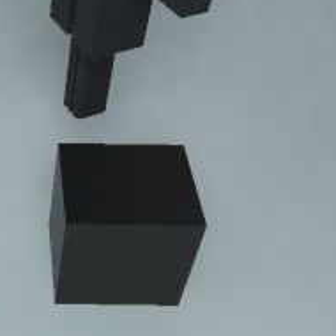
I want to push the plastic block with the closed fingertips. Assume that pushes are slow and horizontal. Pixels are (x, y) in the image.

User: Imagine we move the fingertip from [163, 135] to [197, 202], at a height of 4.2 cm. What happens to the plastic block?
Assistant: It slides, and turns clockwise by about 40° (seen from above).

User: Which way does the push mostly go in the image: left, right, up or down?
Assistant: down
